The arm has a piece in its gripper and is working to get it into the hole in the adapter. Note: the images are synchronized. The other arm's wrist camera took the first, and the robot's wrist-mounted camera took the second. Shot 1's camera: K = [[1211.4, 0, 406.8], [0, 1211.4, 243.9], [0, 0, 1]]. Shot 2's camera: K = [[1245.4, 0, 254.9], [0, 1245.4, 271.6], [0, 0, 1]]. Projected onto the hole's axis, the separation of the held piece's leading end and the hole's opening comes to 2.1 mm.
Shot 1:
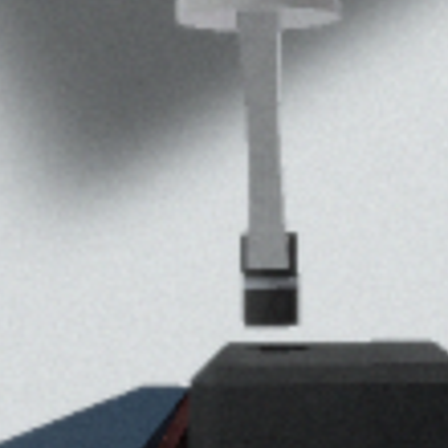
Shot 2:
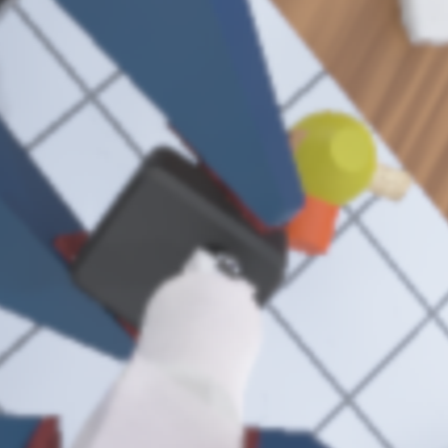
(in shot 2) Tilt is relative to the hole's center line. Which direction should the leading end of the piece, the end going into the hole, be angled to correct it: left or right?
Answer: left
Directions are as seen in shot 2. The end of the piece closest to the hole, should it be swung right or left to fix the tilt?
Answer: It should be swung left.
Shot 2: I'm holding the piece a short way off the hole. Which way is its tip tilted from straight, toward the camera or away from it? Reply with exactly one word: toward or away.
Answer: away
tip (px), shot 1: (271, 325)
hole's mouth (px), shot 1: (279, 348)
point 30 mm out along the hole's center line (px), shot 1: (278, 29)
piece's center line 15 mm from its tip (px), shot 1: (265, 167)
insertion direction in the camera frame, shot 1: [0.00, 1.00, -0.01]
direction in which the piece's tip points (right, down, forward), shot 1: [0.04, 1.00, 0.04]
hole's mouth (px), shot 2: (213, 262)
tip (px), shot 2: (223, 269)
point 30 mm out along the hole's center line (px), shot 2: (195, 336)
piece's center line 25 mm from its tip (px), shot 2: (206, 320)
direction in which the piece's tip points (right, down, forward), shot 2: [0.07, -0.27, 0.96]
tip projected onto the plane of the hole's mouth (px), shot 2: (224, 264)
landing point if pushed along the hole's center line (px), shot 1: (272, 347)
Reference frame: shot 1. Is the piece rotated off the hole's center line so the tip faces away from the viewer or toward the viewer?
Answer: away
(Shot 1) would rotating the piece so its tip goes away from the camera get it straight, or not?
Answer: no
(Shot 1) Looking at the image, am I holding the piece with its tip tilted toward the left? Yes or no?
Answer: No
